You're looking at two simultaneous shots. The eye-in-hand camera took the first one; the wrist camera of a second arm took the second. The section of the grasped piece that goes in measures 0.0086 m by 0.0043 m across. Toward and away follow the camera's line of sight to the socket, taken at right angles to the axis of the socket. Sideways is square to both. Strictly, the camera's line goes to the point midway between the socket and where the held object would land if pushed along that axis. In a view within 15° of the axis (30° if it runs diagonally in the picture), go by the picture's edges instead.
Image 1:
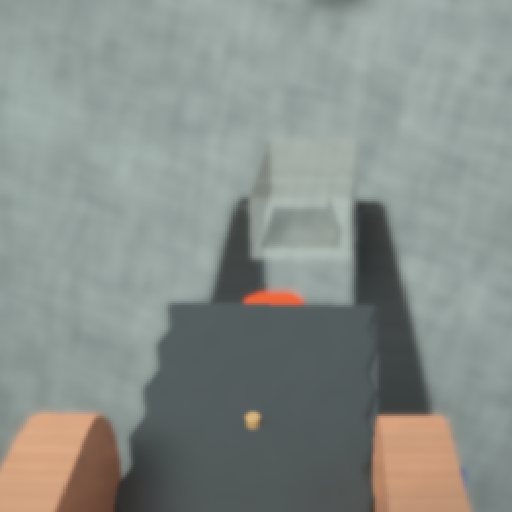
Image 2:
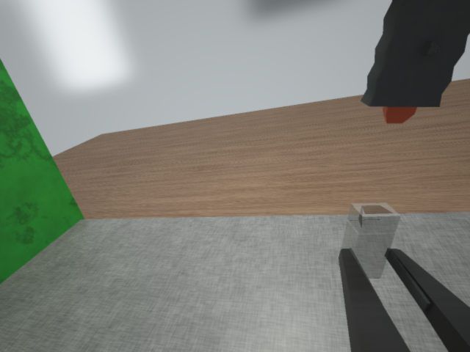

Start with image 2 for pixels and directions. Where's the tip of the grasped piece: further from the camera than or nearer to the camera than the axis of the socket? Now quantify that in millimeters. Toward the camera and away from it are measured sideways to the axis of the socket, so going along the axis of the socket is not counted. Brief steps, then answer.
Image 2: tip at [392, 122], socket at [375, 209]
Image 1: tip at [276, 301], socket at [300, 228]
Let g be the gap along the axis, d the offset away from image 2's camera, and s the offset to the right in image 2
s ≈ -1.7 mm
In image 2 it looks 27.5 mm out along the axis: 0.88 g + 0.48 d = 27.5
In image 1 it looks 7.9 mm out along the axis: 0.34 g - 0.87 d + 0.36 s = 7.9
Solving: g = 30.2 mm, d = 2.0 mm
Final answer: 2.0 mm further
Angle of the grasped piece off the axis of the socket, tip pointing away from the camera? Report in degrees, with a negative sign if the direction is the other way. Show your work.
Tip at [392, 122]
30 mm back along its center line: [434, 6]
If it were straight, that would be at [421, 8]
The difference has a component of 1.8 px nearer to the camera
At about 0.61 px/mm, that's 1.8 / 0.61 = 3.0 mm
Its back end leans asin(3.0 / 30) = 6° that way, so its tip points further from the camera
Final answer: 6
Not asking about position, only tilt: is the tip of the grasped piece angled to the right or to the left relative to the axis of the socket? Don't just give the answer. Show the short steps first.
Tip at [392, 122]
30 mm back along its center line: [434, 6]
If it were straight, that would be at [421, 8]
The difference has a component of 12.1 px to the right
At about 4.85 px/mm, that's 12.1 / 4.85 = 2.5 mm
Its back end leans asin(2.5 / 30) = 5° that way, so its tip points to the left
Final answer: Left
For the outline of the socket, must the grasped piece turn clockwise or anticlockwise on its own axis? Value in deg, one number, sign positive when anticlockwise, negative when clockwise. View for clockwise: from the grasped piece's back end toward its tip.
1
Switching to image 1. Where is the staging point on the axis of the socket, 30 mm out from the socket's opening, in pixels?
[279, 324]
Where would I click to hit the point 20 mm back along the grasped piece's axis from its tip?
[260, 415]
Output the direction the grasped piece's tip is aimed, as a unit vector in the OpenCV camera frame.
[0.04, -0.48, 0.88]
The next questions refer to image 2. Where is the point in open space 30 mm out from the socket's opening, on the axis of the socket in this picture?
[398, 124]
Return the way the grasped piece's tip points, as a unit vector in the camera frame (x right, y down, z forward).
[-0.01, 0.85, 0.52]
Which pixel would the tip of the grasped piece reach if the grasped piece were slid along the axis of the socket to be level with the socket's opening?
[370, 205]
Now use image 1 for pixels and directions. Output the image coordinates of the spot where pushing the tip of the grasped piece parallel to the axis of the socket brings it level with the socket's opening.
[298, 208]
